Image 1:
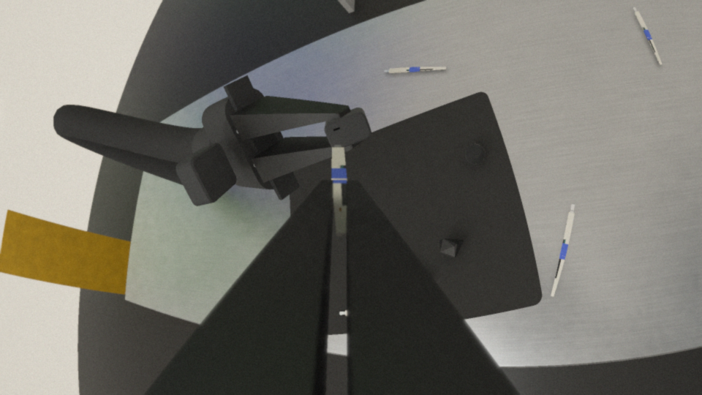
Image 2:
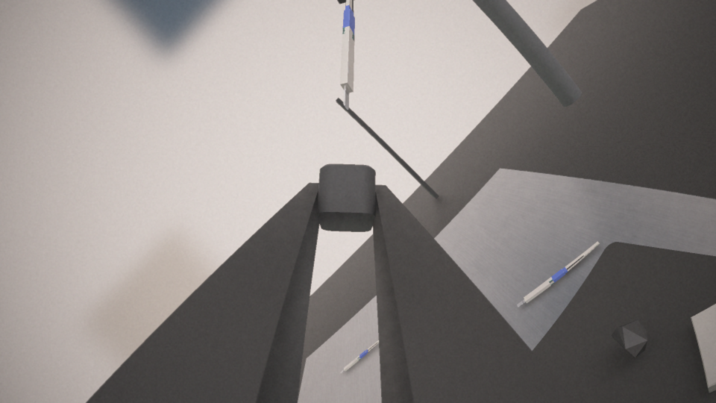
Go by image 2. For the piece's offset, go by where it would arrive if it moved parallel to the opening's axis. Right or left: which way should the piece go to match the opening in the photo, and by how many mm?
Left, 3 mm
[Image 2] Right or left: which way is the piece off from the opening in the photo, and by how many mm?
Right, 3 mm
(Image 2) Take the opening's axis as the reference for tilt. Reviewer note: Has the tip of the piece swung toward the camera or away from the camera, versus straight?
The tip has swung 2° toward the camera.
